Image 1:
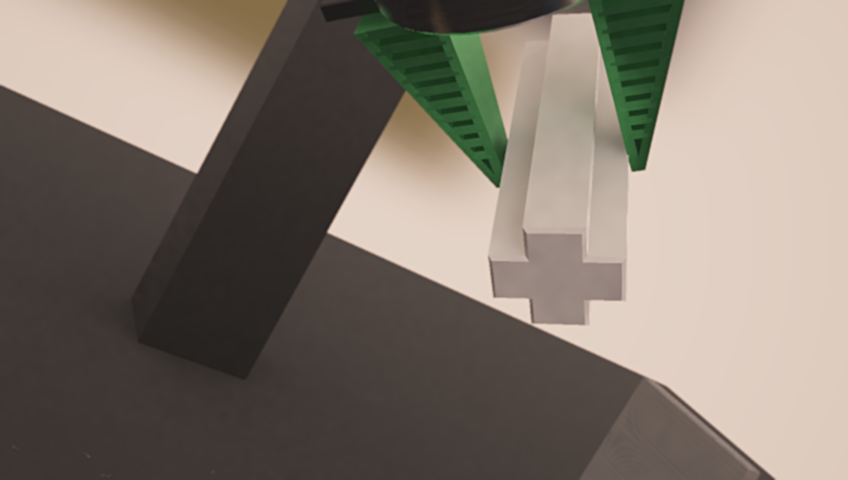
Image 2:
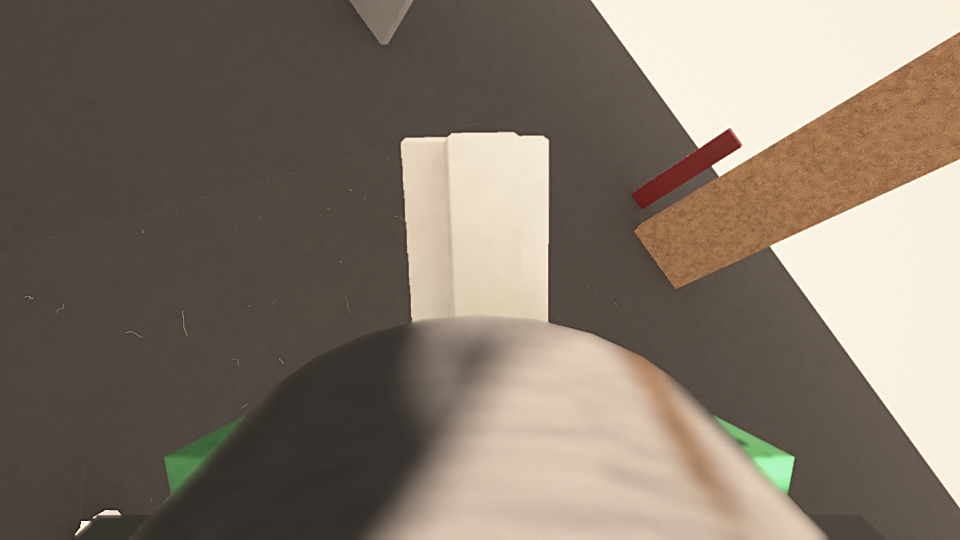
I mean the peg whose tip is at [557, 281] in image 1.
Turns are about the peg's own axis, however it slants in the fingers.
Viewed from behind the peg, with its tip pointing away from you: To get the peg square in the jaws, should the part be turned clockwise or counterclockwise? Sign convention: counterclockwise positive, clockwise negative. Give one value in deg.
-9.9
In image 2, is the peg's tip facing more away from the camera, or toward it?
Away
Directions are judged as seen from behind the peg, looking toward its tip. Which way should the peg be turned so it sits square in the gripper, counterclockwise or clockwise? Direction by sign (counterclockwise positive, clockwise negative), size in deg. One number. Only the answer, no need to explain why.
-9.9
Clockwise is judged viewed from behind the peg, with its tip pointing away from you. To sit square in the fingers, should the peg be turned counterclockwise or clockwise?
Clockwise
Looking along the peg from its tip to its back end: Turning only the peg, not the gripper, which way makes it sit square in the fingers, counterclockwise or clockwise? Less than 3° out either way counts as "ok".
Counterclockwise
